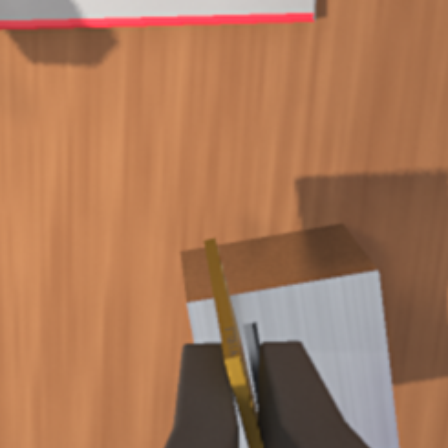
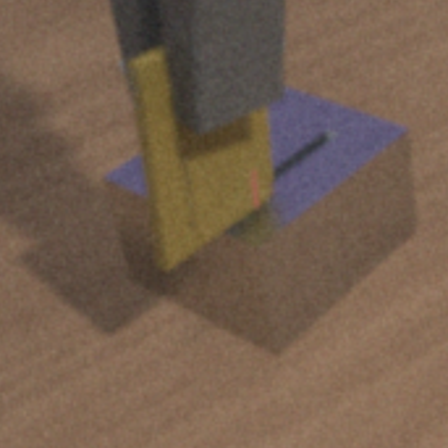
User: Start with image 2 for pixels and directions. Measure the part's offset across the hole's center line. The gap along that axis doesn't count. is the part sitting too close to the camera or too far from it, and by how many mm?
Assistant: too close to the camera, 15.5 mm
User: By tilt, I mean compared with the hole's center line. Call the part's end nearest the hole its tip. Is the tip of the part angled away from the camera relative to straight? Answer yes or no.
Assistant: no
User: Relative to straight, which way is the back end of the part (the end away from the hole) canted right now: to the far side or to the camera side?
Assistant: Far side
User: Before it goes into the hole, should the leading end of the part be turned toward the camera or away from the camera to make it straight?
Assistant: away
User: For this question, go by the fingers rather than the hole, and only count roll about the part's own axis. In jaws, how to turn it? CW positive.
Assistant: +13°
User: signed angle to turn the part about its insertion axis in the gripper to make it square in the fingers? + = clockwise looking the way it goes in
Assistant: +13°
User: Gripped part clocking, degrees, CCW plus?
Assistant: +13°
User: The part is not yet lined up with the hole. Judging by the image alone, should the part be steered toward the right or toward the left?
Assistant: Toward the right
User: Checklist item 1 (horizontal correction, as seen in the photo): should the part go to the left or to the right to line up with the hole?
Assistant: Right
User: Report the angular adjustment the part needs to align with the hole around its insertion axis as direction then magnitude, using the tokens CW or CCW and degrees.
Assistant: CW 4
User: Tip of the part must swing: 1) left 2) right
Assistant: 2
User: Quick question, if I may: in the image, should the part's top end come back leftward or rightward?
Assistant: It should come back 4° leftward.
